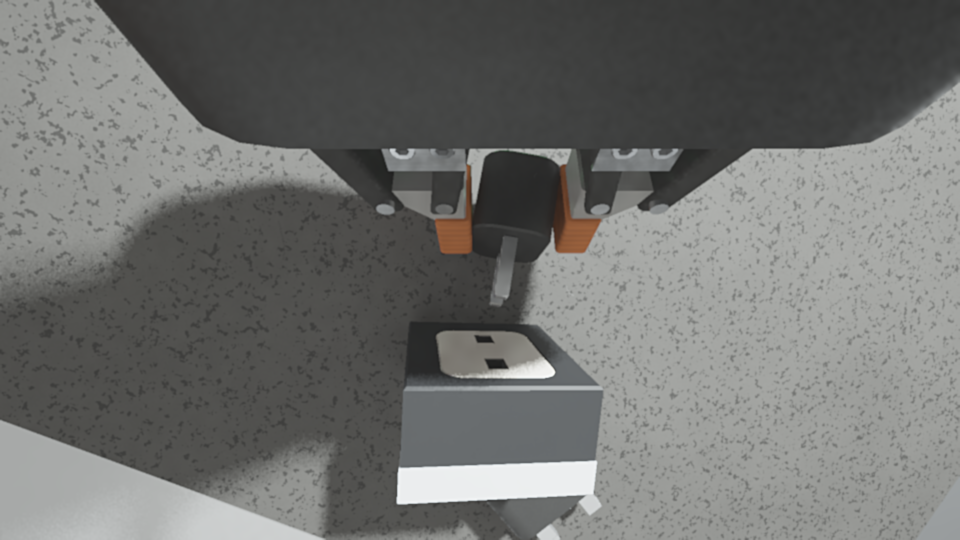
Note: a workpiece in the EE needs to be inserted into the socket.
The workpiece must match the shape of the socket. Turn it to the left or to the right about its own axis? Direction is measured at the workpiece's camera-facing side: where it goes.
right
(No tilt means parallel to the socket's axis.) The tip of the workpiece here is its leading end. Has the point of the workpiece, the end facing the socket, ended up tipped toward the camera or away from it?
Toward the camera
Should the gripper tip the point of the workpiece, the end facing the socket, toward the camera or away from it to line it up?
Away from it
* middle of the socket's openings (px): (489, 350)
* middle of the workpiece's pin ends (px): (497, 301)
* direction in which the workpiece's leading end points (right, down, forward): [-0.17, 0.97, -0.19]
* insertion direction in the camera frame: [-0.07, 0.99, 0.14]
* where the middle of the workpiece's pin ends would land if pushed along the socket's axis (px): (494, 348)
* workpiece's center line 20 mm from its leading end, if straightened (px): (502, 238)
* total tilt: 20 degrees
